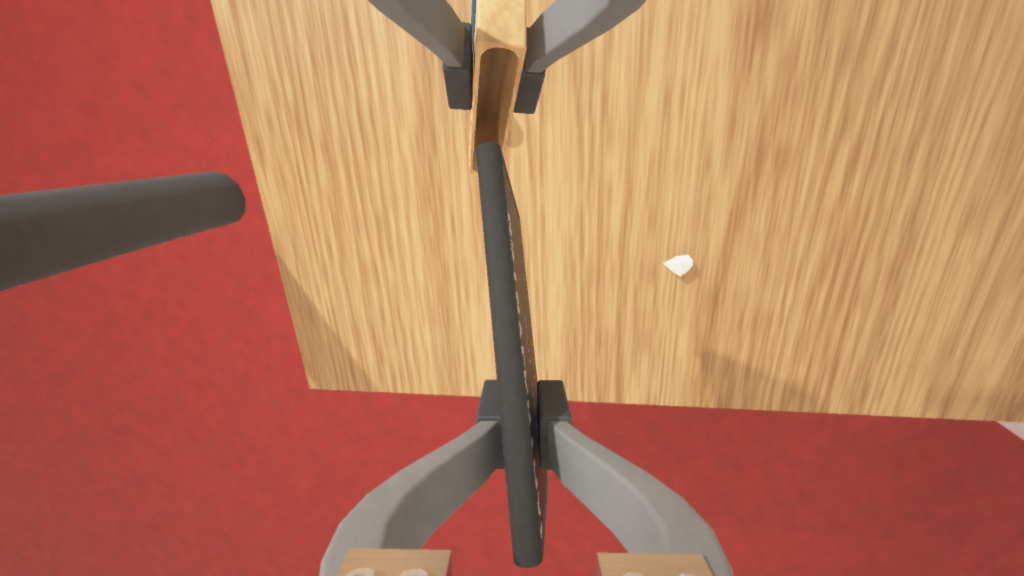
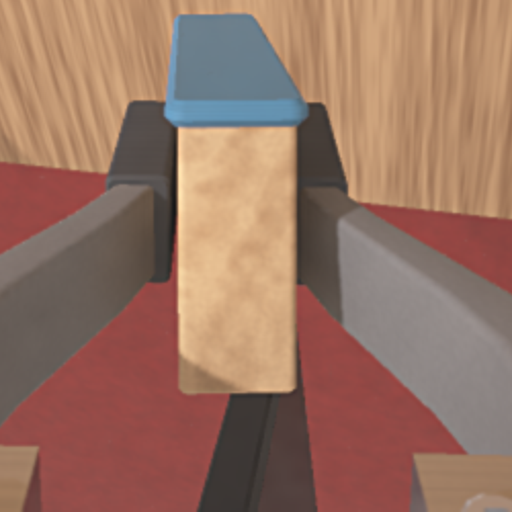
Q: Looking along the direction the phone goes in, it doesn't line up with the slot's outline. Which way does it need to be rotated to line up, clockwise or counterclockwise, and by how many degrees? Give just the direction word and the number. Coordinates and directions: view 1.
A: clockwise 14
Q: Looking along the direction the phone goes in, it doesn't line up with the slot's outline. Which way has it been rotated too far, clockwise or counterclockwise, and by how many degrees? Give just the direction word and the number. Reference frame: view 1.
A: counterclockwise 14
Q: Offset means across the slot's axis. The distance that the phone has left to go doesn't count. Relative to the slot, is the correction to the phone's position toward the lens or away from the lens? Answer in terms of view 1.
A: Toward the lens
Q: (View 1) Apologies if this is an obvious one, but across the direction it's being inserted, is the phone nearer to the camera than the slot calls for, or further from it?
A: further
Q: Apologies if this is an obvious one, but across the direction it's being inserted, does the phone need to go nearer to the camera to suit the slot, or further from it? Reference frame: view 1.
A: nearer
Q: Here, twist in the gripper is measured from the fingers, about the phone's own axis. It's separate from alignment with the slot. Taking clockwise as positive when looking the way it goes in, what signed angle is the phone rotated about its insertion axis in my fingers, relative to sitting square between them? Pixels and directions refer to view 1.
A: -5°
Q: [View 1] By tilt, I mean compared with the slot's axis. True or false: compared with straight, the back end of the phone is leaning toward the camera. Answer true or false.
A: false
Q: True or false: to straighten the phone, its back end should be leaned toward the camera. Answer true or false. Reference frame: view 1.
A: true
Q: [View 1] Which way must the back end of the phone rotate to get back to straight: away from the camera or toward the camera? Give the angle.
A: Toward the camera, 3°
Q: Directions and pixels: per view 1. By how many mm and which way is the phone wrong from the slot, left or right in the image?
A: 4 mm right
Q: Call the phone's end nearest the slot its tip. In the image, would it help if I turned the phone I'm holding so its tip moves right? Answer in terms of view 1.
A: Yes
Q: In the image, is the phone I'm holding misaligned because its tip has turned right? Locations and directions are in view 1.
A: No
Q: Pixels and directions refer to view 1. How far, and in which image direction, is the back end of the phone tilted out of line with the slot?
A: 6° to the right
